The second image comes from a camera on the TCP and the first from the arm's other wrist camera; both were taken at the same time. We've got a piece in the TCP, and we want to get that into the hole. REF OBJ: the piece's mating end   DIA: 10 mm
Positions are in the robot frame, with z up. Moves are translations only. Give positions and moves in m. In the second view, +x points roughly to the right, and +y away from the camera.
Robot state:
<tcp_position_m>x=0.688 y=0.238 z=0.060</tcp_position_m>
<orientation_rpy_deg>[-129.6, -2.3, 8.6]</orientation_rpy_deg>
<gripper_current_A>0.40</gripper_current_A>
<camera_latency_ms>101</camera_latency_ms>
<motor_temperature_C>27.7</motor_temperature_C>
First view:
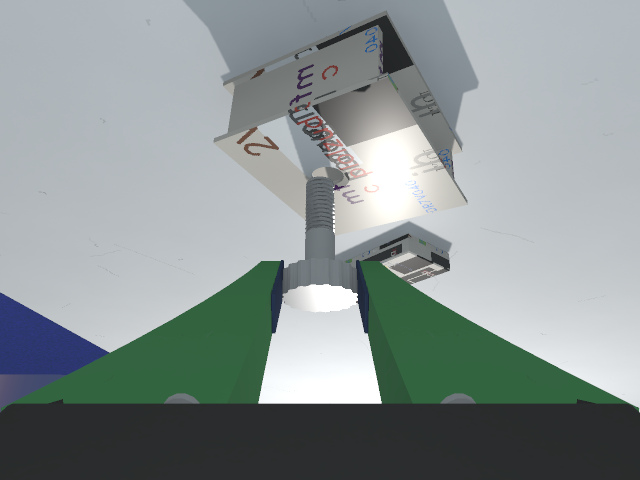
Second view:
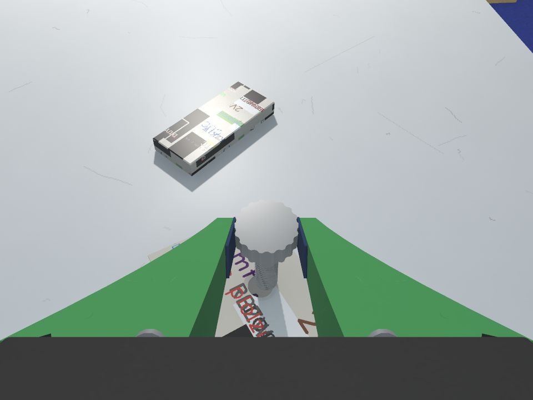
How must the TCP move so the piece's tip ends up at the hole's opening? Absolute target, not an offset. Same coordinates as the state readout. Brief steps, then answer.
Now at x=0.688 y=0.238 z=0.060
Move by x=-0.002 y=-0.002 z=-0.001
x: 0.688 - 0.002 = 0.686
y: 0.238 - 0.002 = 0.236
z: 0.060 - 0.001 = 0.059
Final answer: x=0.686 y=0.236 z=0.059
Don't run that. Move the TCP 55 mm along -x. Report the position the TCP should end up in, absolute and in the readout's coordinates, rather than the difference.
x=0.633 y=0.238 z=0.060
